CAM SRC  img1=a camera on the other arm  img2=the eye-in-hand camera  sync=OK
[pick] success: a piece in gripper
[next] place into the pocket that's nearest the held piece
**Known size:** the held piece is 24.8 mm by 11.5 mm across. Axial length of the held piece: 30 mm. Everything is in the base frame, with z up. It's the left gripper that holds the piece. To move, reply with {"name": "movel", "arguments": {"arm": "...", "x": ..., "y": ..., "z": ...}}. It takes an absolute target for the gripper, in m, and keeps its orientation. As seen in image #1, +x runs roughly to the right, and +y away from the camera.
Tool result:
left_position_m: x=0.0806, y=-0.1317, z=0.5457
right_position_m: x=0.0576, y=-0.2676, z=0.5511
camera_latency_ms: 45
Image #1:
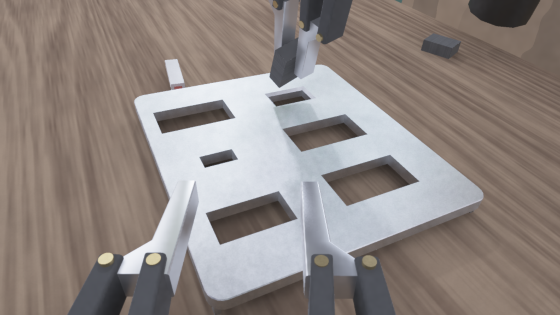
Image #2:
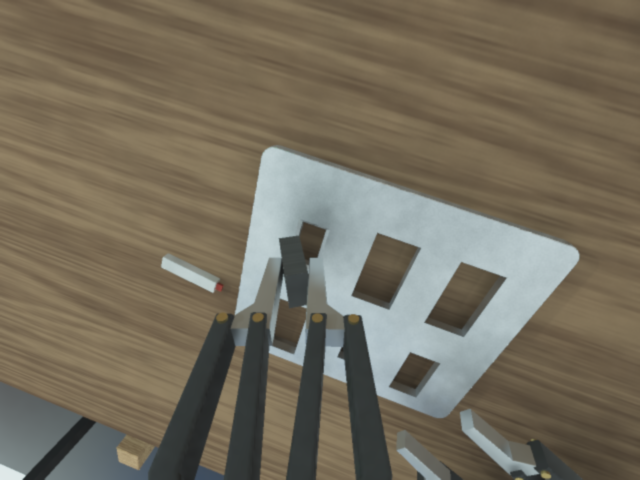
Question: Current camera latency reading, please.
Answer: 45 ms
